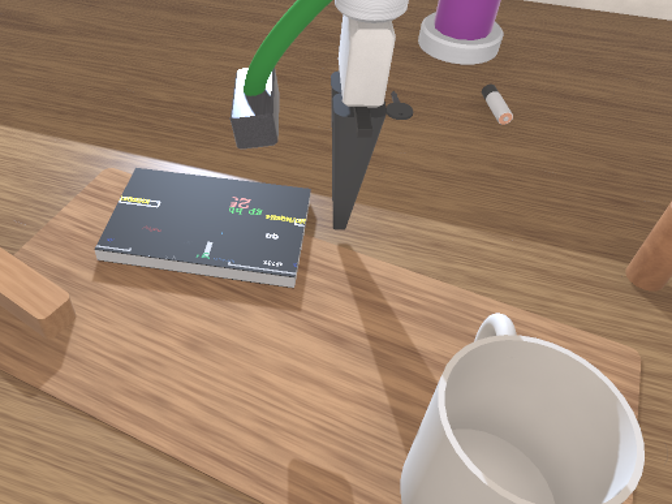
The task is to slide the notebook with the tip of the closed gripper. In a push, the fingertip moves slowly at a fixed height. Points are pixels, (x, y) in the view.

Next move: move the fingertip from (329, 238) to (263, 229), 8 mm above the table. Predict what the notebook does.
It slides along with almost no turn.
